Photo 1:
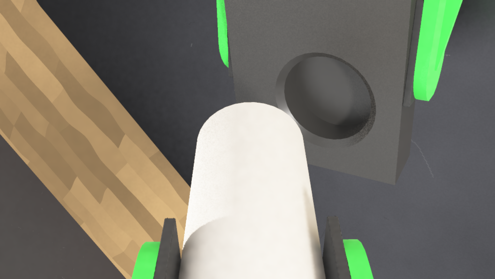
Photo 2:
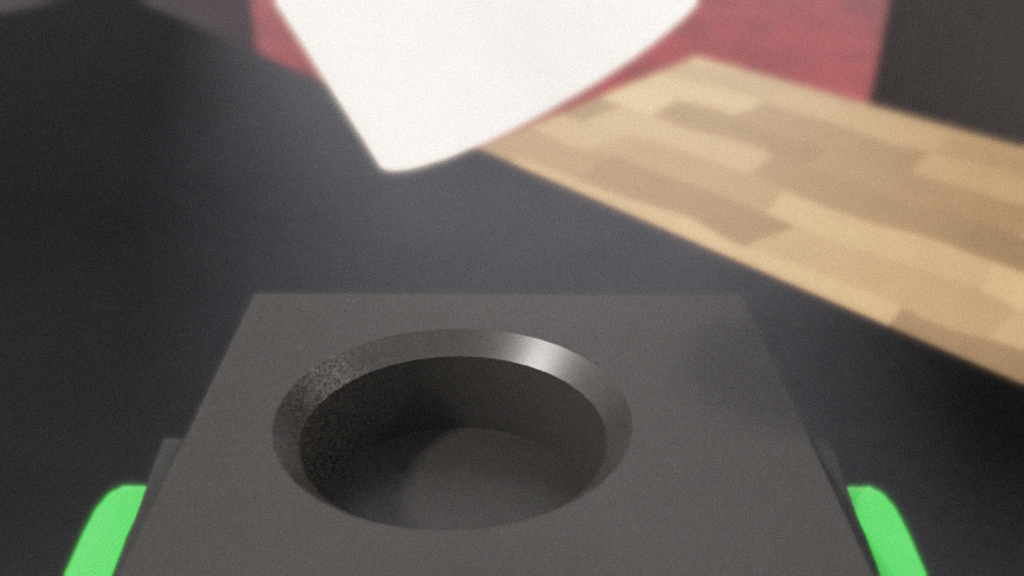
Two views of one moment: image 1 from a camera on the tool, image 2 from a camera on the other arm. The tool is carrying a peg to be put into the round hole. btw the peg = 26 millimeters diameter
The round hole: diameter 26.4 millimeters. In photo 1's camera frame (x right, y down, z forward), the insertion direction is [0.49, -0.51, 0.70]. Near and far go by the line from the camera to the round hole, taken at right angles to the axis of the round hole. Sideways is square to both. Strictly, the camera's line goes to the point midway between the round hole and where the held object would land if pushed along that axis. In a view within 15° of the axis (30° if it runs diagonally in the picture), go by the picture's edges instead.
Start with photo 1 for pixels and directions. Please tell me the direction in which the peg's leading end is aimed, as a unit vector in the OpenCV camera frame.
[0.00, -0.58, 0.81]
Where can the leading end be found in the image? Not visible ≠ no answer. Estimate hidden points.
(250,148)
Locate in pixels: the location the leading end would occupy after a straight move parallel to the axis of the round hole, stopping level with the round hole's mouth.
(302,92)
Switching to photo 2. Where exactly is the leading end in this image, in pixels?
(536,67)
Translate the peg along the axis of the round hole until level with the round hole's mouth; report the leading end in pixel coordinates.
(529,428)
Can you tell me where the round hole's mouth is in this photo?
(453,413)
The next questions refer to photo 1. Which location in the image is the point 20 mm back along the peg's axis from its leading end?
(250,204)
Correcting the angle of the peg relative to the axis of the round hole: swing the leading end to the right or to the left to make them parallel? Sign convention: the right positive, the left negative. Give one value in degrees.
+25
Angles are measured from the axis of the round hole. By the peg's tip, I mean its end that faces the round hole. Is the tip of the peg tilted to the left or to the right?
The tip is tilted to the left.
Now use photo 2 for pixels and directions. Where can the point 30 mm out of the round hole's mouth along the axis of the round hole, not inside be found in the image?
(446,65)
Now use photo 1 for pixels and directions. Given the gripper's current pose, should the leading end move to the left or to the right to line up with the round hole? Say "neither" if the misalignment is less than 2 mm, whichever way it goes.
right
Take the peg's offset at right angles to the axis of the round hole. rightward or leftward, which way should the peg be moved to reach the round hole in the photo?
rightward
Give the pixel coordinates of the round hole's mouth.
(323,102)
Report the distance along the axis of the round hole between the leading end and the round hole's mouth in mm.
30.4 mm
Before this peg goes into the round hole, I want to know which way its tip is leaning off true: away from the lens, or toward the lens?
Away from the lens
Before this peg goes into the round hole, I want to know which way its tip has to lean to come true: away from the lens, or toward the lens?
Toward the lens
